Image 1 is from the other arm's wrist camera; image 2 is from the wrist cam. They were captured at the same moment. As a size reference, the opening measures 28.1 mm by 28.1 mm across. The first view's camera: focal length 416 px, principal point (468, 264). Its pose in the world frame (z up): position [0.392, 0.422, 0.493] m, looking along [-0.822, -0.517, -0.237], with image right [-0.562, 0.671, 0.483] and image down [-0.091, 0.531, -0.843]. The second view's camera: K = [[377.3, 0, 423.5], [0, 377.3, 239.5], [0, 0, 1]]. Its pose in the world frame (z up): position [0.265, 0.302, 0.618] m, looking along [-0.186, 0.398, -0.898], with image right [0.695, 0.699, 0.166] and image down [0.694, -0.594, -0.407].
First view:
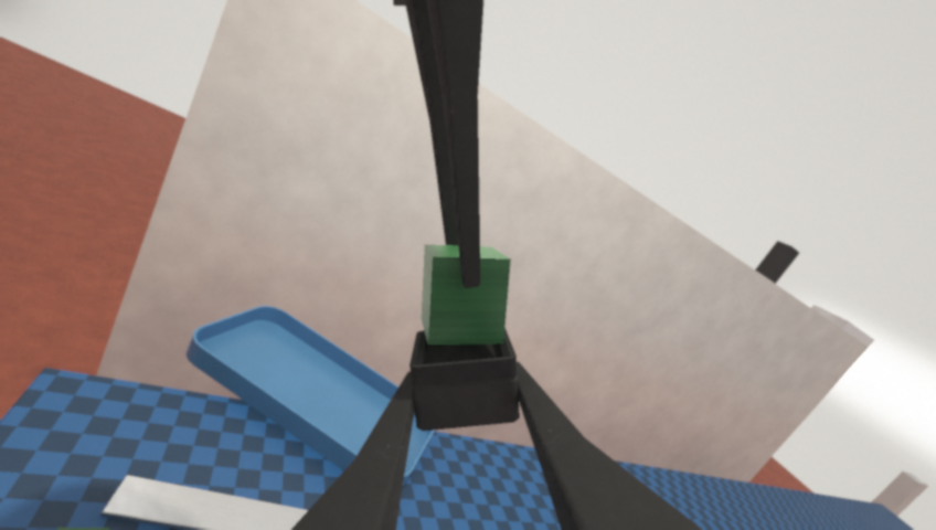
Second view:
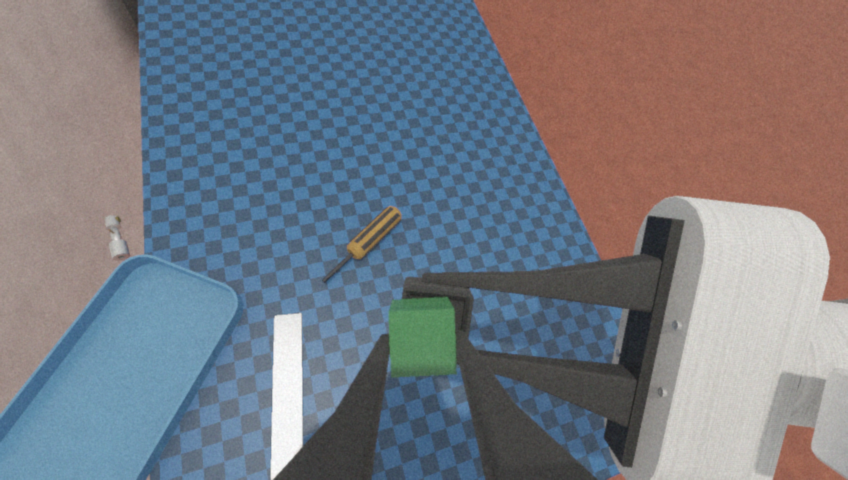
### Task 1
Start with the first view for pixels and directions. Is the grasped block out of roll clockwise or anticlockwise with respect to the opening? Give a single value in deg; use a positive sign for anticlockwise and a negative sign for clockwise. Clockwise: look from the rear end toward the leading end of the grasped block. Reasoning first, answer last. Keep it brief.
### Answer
Across its leading end, its midline runs from (424, 330) to (493, 330)
Matched to the opening, that would run from (424, 329) to (494, 332)
So it's rolled about 9° anticlockwise
Answer: 9

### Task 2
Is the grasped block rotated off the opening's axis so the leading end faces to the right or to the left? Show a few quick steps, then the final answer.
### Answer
Leading end at (459, 330)
10 mm back along its center line: (461, 305)
If it were straight, that would be at (457, 305)
The difference has a component of 3.7 px to the right
At about 2.63 px/mm, that's 3.7 / 2.63 = 1.4 mm
Its rear end leans asin(1.4 / 10) = 8° that way, so its leading end points to the left
Answer: left

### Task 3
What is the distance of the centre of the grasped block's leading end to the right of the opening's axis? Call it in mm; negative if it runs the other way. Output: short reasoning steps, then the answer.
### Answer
Leading end at (459, 330), opening at (461, 343)
Gap along the axis ≈ 2.4 mm
Pushed straight in, it lands at (460, 336)
Its miss has a component of 0.9 px to the left
Scale that way ≈ 2.65 px/mm
Offset = 0.9 / 2.65 = 0.3 mm
Answer: -0.3

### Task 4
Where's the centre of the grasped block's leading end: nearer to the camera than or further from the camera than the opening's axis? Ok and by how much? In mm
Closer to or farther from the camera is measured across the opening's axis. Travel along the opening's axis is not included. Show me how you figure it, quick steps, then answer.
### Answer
The first view: leading end at (459, 330), opening at (461, 343)
The second view: leading end at (421, 325), opening at (434, 324)
Let g be the gap along the axis, d the offset away from the first view's camera, and s the offset to the right in the first view
s ≈ -0.3 mm
In the first view it looks 4.7 mm out along the axis: 0.93 g + 0.36 d = 4.7
In the second view it looks -6.7 mm across the axis (right is positive): -0.98 d + 0.2 s = -6.7
Solving: g = 2.4 mm, d = 6.8 mm
Answer: further, 6.8 mm
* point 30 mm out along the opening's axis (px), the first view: (455, 263)
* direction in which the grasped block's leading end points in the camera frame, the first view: [-0.06, 0.98, 0.19]
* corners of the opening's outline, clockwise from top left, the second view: (409, 294), (466, 301), (458, 354), (403, 348)
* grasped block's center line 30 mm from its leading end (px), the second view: (422, 342)
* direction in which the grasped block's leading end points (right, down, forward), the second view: [-0.03, 0.00, 1.00]
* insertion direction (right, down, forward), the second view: [-0.01, -0.14, 0.99]
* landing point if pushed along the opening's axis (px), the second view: (421, 324)

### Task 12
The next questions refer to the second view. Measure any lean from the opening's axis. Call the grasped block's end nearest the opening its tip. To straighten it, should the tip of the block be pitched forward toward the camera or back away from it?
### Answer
The tip should be pitched forward toward the camera.

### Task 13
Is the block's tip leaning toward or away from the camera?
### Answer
It's leaning away from the camera.

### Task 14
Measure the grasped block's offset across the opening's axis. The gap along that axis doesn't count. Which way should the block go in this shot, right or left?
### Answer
It should go right.

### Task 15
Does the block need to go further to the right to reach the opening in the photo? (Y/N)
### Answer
Y
